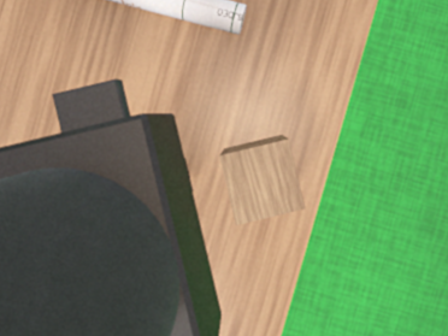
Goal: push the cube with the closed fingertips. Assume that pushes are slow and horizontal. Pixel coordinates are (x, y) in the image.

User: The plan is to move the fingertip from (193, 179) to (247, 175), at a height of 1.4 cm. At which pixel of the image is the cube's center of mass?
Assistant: (261, 175)

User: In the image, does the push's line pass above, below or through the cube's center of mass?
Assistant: Through it

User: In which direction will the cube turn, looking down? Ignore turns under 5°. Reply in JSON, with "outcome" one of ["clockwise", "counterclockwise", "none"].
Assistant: {"outcome": "none"}
